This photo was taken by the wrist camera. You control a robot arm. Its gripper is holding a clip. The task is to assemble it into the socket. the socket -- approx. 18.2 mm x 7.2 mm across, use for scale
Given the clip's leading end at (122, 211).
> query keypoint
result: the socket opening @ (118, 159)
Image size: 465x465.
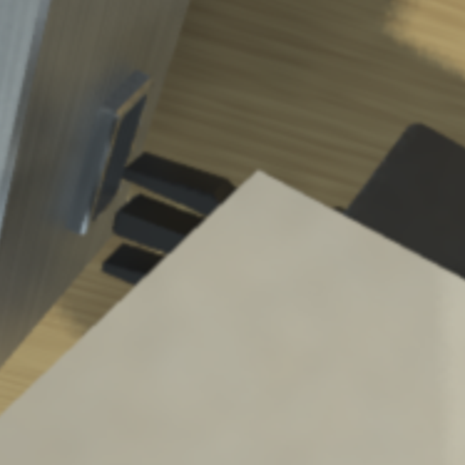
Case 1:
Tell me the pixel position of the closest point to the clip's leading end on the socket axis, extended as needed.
(143, 171)
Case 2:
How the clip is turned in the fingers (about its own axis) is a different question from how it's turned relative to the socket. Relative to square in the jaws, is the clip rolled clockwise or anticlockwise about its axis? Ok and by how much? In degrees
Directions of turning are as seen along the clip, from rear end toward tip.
0°
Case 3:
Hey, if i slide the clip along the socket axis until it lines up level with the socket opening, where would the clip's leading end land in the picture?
(97, 200)
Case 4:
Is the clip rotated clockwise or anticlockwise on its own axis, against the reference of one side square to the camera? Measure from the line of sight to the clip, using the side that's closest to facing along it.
Anticlockwise
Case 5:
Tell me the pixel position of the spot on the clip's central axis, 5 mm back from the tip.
(162, 226)
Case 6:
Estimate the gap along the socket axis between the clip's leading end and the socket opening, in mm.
3.2 mm
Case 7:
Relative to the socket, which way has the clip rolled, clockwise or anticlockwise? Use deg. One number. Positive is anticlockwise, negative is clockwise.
-12
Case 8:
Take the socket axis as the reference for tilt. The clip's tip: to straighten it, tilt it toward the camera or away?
Toward, by 5°.
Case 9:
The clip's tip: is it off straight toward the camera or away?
Away, by 5°.
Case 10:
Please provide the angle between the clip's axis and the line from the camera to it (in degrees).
75°
